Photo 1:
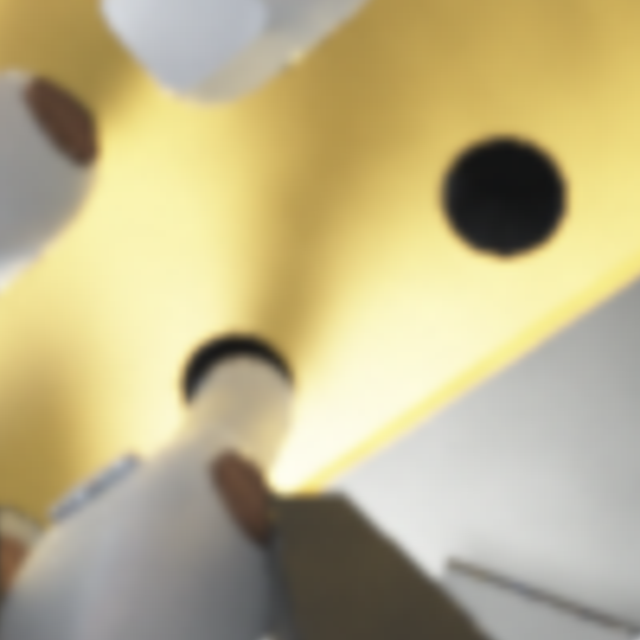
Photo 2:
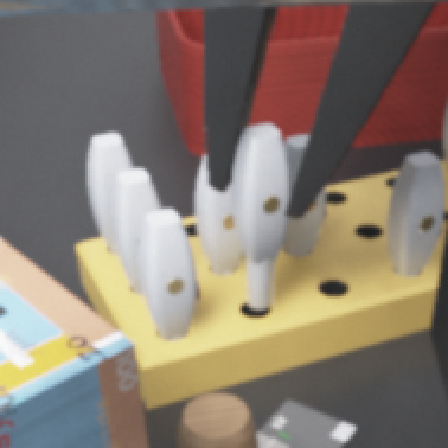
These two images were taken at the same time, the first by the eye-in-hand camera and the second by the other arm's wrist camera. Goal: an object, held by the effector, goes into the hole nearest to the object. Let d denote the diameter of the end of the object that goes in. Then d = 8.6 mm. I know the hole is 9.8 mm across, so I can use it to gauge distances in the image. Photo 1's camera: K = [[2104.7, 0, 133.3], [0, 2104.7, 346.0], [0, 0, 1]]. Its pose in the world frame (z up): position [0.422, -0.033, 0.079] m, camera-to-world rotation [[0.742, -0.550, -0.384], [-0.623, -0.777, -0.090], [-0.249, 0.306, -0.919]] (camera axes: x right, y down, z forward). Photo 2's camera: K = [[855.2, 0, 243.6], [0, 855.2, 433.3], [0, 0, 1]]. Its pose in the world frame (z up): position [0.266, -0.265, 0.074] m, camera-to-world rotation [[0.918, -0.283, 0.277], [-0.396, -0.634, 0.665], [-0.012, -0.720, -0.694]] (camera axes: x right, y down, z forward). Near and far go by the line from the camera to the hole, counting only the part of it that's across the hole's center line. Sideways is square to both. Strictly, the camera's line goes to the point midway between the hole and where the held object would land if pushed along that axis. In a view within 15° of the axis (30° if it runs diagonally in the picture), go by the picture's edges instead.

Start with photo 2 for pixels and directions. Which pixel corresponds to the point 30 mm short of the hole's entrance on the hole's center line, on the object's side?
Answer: (255, 226)

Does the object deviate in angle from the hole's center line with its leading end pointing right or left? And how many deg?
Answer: left, 0.5°

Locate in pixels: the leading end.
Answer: (260, 301)

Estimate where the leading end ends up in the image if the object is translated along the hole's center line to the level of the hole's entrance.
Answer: (260, 310)

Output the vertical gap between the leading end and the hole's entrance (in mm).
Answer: 3.4 mm

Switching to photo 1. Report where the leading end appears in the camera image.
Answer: (247, 406)

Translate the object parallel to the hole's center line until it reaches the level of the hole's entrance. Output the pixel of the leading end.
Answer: (255, 393)

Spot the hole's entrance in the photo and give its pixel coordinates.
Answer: (236, 389)

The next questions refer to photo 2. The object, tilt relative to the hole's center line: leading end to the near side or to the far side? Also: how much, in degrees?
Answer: far side, 1.1°

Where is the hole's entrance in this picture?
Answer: (255, 309)

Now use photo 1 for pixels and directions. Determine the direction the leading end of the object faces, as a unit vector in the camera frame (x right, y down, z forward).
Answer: [0.24, -0.32, 0.92]

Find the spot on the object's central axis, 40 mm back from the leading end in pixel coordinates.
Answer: (137, 614)
